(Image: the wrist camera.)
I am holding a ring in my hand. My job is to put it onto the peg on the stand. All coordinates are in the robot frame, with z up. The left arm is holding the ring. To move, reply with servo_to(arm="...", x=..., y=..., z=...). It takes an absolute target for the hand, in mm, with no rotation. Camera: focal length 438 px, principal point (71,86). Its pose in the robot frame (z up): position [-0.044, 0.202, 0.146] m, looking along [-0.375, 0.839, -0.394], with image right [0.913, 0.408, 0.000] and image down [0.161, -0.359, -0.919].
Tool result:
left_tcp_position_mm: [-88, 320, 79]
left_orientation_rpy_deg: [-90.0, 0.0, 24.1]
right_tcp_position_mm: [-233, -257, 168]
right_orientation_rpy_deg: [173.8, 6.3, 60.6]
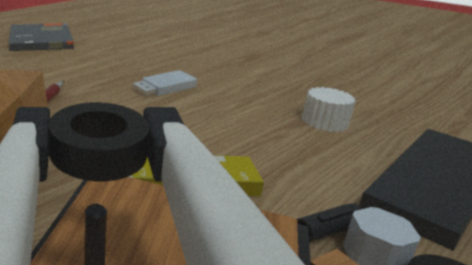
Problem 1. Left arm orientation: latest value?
[-90.0, 0.0, 24.1]
